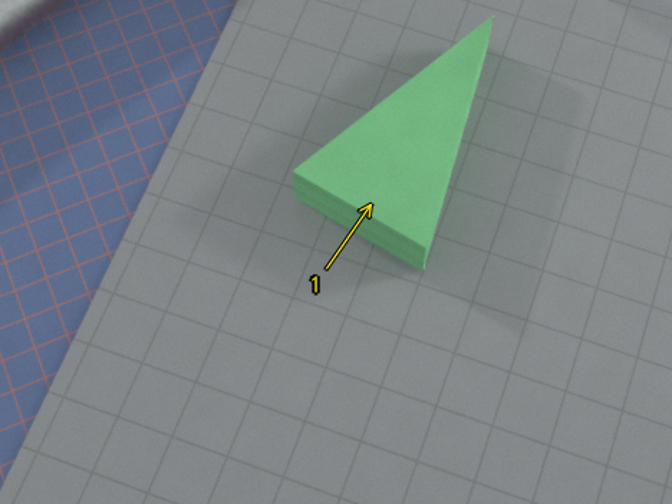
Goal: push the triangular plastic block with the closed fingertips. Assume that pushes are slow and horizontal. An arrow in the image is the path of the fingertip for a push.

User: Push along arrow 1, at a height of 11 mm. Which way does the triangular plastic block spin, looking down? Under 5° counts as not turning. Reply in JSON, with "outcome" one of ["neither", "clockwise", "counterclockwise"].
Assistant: {"outcome": "neither"}
